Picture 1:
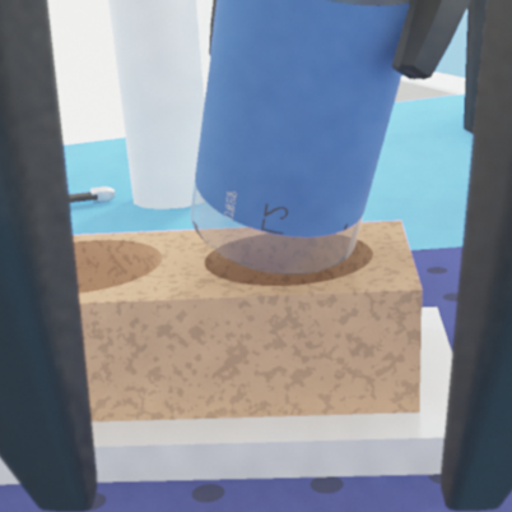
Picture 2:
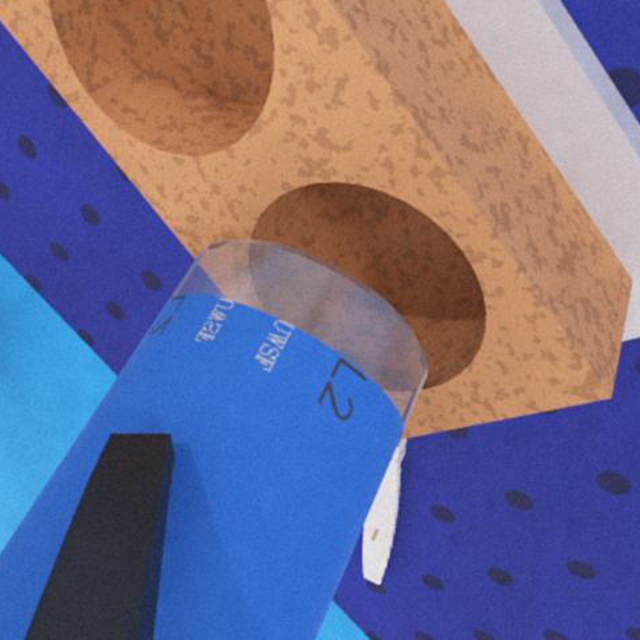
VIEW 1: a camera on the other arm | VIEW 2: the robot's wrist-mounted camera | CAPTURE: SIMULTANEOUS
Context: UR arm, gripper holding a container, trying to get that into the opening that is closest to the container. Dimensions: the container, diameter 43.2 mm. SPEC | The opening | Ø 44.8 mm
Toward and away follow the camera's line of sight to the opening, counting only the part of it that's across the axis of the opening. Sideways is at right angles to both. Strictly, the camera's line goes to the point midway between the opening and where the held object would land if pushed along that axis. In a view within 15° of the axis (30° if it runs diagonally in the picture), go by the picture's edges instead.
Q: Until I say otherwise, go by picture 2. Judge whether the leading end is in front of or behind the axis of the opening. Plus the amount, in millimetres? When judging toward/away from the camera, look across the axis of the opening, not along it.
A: behind, 2 mm
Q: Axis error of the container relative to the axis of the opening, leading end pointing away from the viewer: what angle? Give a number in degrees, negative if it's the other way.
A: -19
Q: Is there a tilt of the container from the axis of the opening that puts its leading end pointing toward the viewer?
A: yes
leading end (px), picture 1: (272, 230)
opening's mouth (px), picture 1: (288, 256)
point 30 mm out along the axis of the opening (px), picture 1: (282, 141)
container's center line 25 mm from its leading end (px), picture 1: (290, 141)
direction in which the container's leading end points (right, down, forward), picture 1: [-0.16, 0.74, 0.66]
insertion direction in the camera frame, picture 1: [0.06, 0.89, 0.44]
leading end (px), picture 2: (310, 313)
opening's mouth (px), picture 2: (357, 295)
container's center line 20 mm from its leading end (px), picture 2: (255, 415)
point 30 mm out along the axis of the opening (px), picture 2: (277, 413)
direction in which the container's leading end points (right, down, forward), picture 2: [0.46, -0.77, 0.44]
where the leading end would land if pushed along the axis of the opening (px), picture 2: (331, 286)
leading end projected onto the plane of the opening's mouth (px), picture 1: (274, 261)
